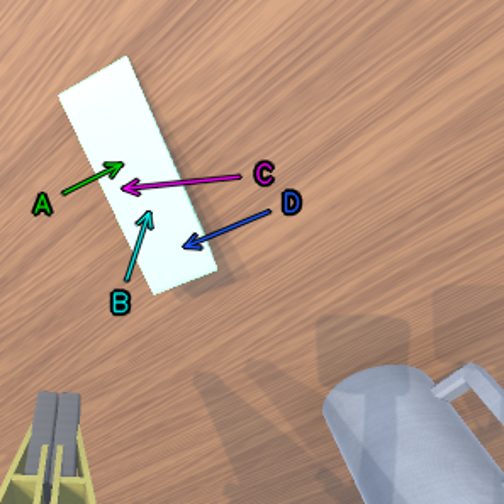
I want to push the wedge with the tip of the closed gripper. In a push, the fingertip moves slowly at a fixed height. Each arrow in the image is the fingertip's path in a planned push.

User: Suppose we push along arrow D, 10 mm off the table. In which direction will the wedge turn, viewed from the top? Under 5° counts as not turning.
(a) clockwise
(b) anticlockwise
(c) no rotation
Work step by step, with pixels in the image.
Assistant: The push goes from (269, 211) to (185, 246).
In the image, it goes mostly left.
The center of mass is at (152, 205).
The push's line passes below the center of mass.
Pushing left, below the center of mass, turns it clockwise.
Answer: a
